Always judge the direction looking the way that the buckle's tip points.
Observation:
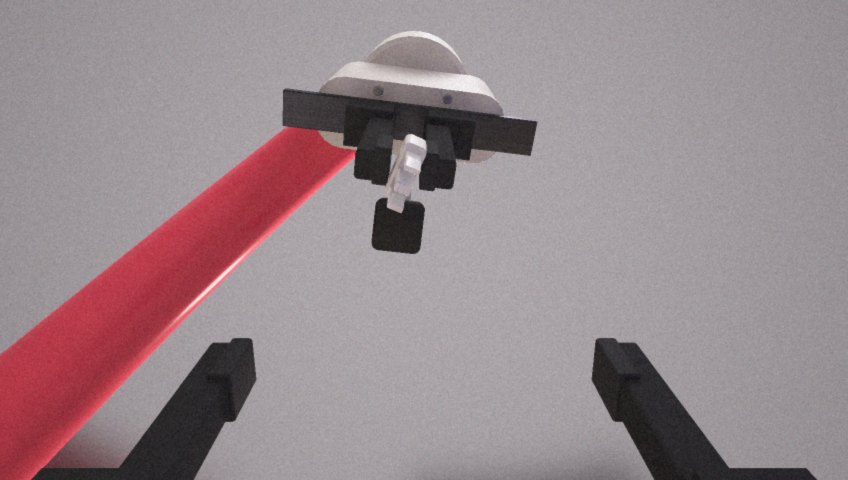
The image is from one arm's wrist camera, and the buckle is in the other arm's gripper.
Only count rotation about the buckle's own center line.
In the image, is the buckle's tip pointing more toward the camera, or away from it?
Toward

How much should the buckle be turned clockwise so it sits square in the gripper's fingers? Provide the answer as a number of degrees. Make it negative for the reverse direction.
17
